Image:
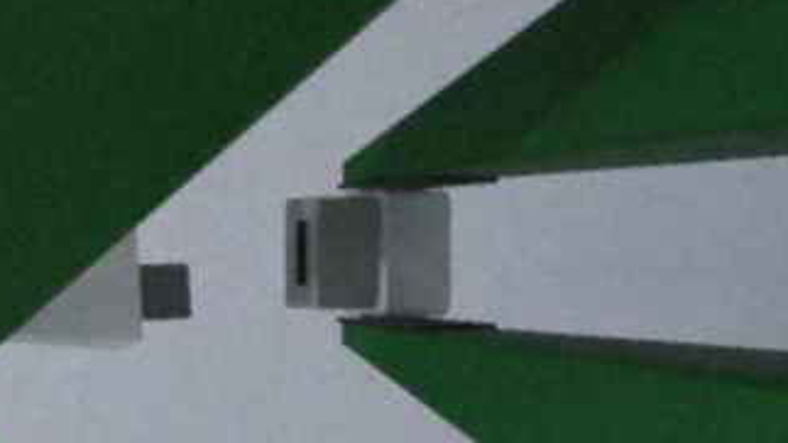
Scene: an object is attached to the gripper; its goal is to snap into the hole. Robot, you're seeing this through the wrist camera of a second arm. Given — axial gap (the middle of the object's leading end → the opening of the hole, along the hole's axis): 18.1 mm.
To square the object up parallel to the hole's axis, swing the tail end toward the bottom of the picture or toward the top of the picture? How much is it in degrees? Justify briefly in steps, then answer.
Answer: Leading end at (188,291)
10 mm back along its center line: (127,292)
If it were straight, that would be at (128,292)
The difference has a component of 0.3 px toward the bottom of the picture
At about 6.51 px/mm, that's 0.3 / 6.51 = 0.0 mm
Its tail end leans asin(0.0 / 10) = 0° that way
=> 0 degrees

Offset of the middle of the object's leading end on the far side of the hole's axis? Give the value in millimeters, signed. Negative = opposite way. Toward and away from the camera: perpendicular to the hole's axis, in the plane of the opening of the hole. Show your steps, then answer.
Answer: Leading end at (188,291), hole at (301,253)
Gap along the axis ≈ 18.1 mm
Pushed straight in, it lands at (291,290)
Its miss has a component of 10.5 px to the far side
Scale that way ≈ 2.98 px/mm
Offset = 10.5 / 2.98 = 3.5 mm
=> 3.5

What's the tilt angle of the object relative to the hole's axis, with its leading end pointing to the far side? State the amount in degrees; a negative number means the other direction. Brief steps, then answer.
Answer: If it were straight, the object would be seen about 66° from end-on
It's seen about 71° from end-on
Its tail end leans 71 - 66 = 5° to the far side, so its leading end points to the near side
=> -5

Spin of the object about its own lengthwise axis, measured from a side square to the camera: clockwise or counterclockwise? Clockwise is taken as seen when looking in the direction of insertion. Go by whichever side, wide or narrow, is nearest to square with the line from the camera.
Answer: Counterclockwise

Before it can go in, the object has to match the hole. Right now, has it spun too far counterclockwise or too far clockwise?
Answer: counterclockwise

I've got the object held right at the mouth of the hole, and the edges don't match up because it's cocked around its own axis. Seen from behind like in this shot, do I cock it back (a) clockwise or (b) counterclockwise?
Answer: a

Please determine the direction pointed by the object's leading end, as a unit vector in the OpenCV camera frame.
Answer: [0.95, -0.01, 0.30]

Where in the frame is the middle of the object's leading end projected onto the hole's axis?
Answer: (197,253)
